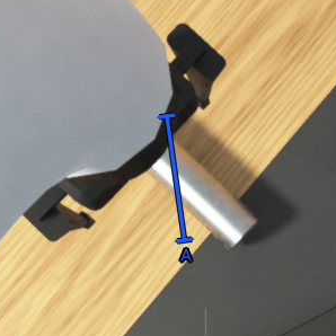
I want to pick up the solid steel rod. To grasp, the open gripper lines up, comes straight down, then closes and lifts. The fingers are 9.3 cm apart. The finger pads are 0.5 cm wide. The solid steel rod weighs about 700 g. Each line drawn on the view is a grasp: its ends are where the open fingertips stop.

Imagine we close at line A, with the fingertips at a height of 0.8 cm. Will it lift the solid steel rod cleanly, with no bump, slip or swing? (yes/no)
no
